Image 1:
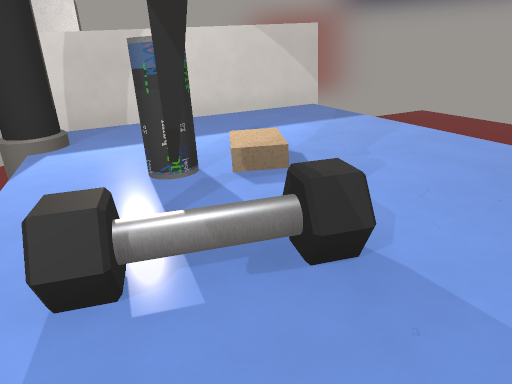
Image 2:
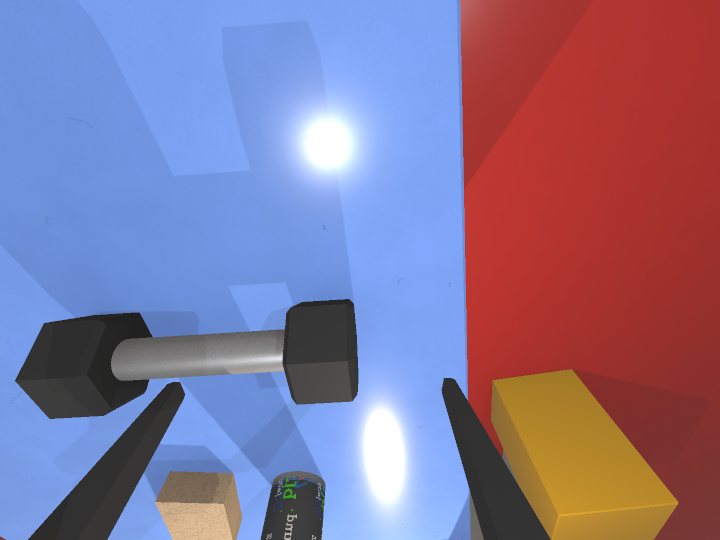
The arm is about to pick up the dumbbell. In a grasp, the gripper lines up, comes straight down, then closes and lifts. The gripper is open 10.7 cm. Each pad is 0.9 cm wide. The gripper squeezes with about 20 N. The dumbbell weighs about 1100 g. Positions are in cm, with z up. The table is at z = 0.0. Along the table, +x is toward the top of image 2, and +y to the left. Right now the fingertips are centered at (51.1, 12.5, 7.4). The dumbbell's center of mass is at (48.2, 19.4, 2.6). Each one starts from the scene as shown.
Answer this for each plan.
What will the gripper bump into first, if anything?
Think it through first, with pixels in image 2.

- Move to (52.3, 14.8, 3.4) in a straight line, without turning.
Path of the gripper's tip: (313, 386) to (275, 304)
Height above the table: 7.4 cm to 3.4 cm
Nothing is in the way.
Answer: Nothing

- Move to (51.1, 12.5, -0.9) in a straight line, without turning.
Path of the gripper's tip: (313, 386) to (328, 280)
Height above the table: 7.4 cm to -0.9 cm
After 7.6 cm, a finger hits the table at (240, 283).
Answer: The table
